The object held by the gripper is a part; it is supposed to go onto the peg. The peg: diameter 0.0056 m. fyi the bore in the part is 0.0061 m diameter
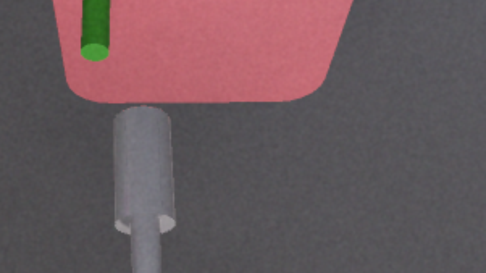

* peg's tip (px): x=94, y=52
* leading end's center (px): x=141, y=119
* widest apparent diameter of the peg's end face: 29 px
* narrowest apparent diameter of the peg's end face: 17 px
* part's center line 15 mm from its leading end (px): x=144, y=194
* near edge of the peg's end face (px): x=94, y=43
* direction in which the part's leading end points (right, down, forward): [-0.03, -0.89, 0.45]
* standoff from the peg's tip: 16 mm
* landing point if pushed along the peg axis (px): x=141, y=50
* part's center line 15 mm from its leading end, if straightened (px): x=142, y=192
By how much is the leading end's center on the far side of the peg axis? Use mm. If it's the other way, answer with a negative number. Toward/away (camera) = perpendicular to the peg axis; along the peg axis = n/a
-1
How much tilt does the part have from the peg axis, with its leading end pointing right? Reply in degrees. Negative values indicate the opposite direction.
-1
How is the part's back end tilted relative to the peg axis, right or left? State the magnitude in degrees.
1° right
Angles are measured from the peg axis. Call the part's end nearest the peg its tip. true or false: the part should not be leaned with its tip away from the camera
false
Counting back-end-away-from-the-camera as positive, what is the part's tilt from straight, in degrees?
2 degrees
